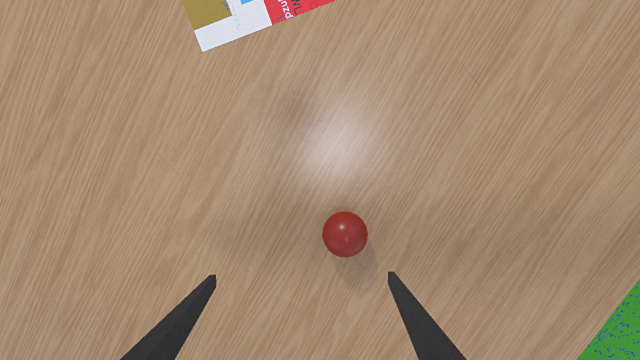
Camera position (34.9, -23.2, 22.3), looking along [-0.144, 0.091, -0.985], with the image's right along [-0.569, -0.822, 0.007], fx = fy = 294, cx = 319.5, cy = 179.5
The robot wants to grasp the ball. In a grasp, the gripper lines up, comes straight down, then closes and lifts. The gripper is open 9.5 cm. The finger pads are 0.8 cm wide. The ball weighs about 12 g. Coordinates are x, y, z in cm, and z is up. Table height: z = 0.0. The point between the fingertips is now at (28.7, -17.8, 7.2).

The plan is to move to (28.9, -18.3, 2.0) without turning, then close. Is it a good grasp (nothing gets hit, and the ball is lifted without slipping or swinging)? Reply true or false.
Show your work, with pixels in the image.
Open fingertips: (243, 238) and (374, 235)
Their height above the table: 2.0 cm
Way in: clear.
The fingers overlap it by 1.4 cm from their tips.
Width at the pads: 3.2 cm
Once gripped, the pads press on it about 10° from head-on.
Weight: about 12 g
Center of mass: (344, 234), 0.1 cm horizontally from the middle of where it's gripped
The pads can hold that.
Answer: true

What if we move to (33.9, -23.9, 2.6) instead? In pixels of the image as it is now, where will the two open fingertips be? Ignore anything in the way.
(264, 136) and (406, 134)
